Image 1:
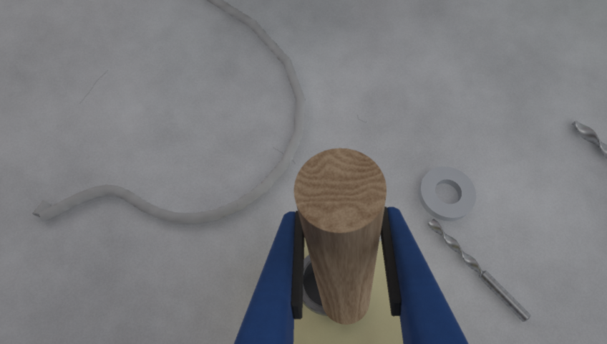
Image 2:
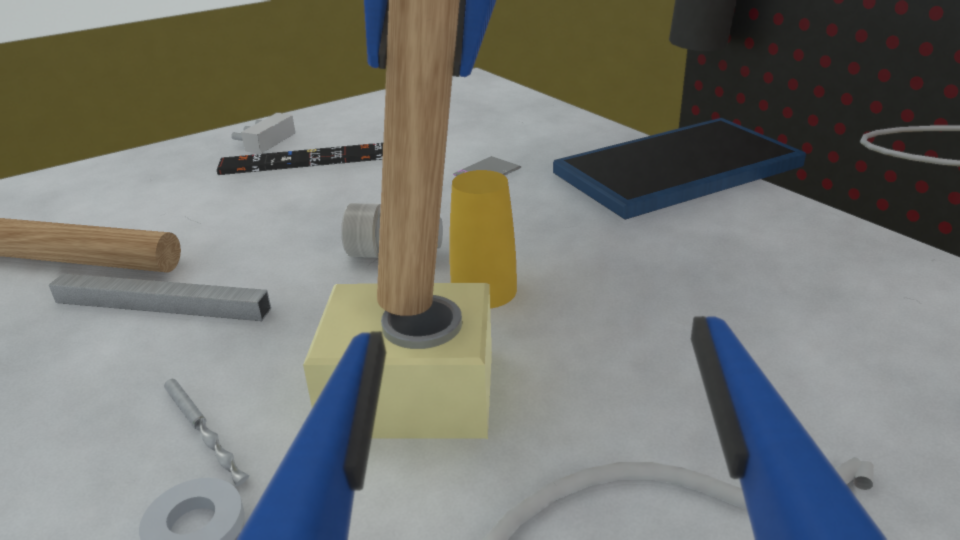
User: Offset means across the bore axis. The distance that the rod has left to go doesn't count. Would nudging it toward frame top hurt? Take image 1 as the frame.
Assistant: No

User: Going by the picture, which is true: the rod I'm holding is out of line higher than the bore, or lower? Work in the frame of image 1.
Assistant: lower

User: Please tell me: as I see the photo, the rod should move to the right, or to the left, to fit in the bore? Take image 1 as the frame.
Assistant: To the left

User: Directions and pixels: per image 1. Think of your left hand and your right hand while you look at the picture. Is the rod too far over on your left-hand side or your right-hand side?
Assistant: It's too far over on the right-hand side.

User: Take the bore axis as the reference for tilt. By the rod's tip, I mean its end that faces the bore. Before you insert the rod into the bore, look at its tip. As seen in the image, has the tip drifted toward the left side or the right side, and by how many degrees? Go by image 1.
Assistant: The right side, 8 degrees
